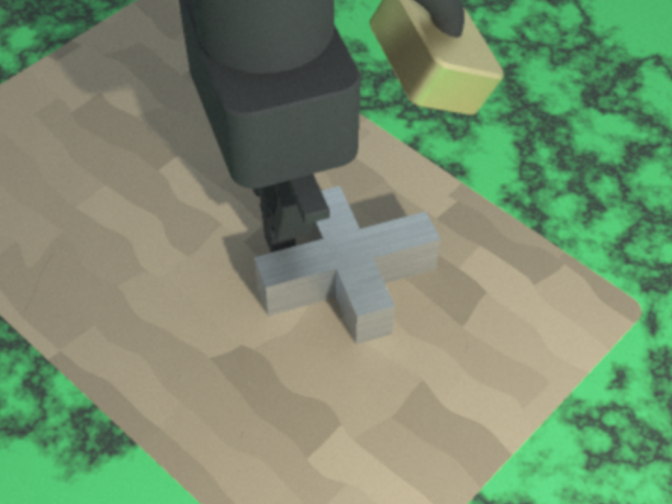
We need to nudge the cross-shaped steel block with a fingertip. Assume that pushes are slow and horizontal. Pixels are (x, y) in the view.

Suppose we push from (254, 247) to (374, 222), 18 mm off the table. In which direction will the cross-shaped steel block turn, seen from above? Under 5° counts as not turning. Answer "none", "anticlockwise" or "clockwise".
clockwise
